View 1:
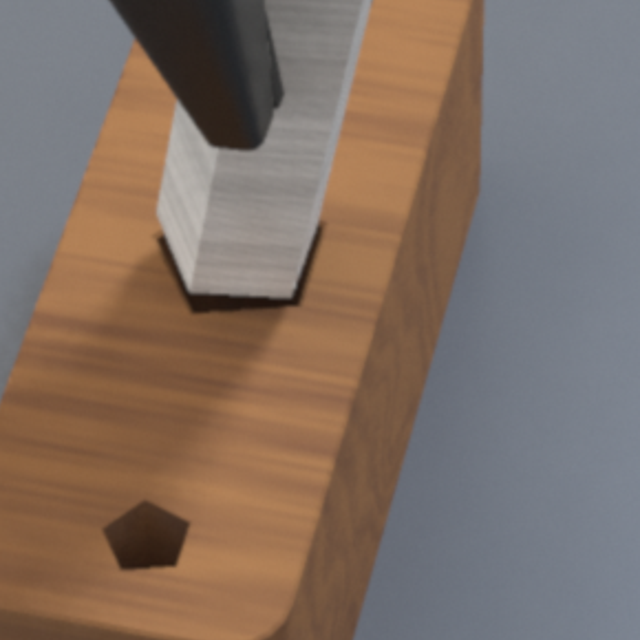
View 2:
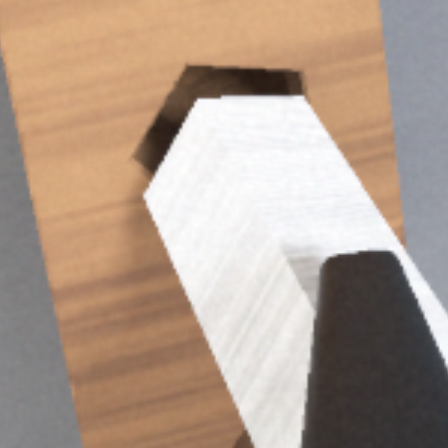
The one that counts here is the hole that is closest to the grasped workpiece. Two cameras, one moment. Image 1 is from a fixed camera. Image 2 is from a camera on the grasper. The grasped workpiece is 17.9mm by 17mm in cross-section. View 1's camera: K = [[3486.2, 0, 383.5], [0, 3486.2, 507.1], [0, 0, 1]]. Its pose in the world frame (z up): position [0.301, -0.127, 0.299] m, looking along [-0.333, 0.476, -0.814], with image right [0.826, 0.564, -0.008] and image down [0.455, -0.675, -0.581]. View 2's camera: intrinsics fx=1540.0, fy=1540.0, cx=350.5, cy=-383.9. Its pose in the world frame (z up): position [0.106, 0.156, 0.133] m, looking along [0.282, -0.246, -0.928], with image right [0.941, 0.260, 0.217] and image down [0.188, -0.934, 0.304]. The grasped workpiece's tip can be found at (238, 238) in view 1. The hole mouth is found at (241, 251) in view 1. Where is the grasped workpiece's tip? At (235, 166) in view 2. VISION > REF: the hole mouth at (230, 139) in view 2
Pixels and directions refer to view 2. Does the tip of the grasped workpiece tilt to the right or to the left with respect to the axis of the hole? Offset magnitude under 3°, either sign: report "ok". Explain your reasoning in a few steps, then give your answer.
Tip at (235, 166)
10 mm back along its center line: (270, 228)
If it were straight, that would be at (251, 234)
The difference has a component of 19.2 px to the right
At about 10.91 px/mm, that's 19.2 / 10.91 = 1.8 mm
Its tail end leans asin(1.8 / 10) = 10° that way, so its tip points to the left
Answer: left
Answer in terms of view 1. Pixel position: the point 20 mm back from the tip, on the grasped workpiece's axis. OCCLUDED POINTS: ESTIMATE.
(263, 122)
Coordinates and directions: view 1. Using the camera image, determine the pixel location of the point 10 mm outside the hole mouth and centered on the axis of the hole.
(237, 192)
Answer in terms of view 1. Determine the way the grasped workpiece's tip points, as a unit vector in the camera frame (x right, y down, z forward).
[-0.17, 0.54, 0.82]
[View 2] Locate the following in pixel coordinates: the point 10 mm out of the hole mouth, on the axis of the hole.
(245, 204)
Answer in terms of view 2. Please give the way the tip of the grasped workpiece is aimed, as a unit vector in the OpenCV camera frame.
[-0.38, -0.26, 0.88]
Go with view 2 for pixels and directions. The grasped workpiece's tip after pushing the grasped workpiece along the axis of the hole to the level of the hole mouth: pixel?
(231, 146)
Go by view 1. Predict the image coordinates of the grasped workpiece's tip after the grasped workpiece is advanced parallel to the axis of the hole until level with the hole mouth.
(239, 257)
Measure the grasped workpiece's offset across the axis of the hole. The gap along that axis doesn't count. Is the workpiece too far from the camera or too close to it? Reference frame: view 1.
Too close to the camera, by 0.8 mm.
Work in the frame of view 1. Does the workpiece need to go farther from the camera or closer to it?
Farther from the camera, by 0.8 mm.
